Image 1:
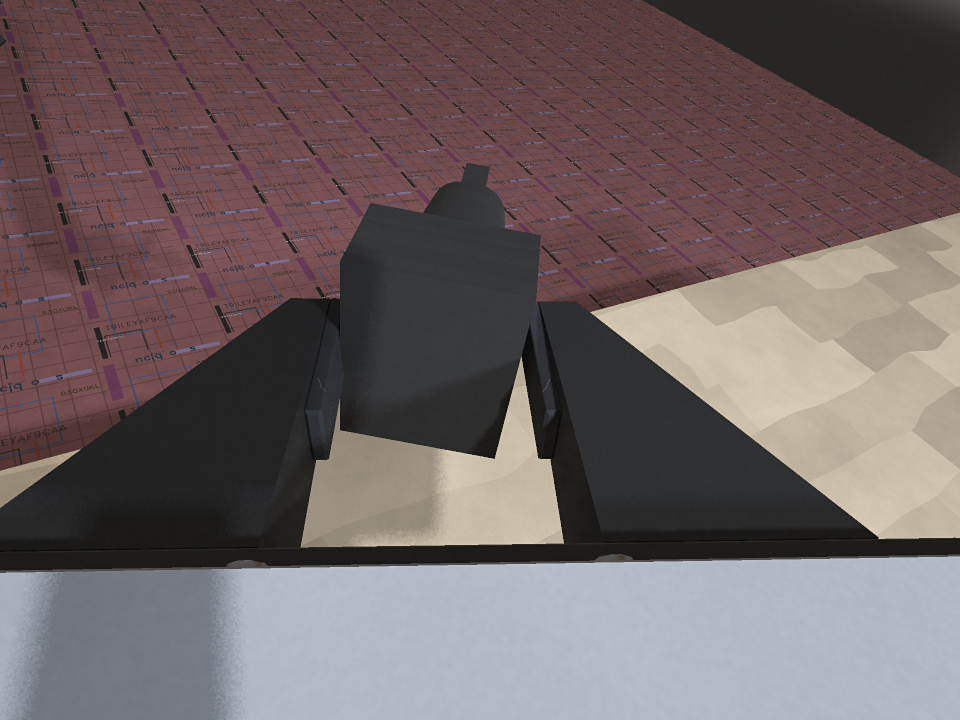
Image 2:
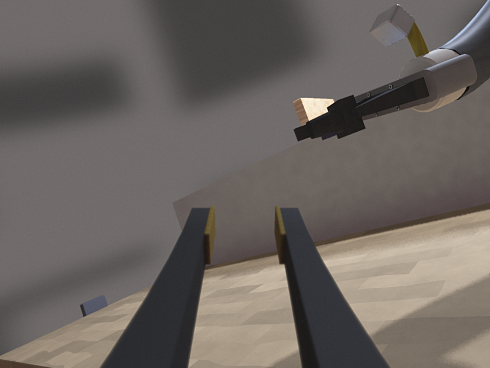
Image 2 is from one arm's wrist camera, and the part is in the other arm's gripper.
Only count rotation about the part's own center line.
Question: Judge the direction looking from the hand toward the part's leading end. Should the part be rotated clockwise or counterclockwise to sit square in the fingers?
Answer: counterclockwise
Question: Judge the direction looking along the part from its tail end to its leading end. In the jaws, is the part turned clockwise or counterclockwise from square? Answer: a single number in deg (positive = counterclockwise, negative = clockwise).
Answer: -6
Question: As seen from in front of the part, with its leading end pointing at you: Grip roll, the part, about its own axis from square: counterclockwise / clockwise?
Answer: counterclockwise
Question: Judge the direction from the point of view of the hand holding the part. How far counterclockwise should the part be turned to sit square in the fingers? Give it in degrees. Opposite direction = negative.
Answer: 6
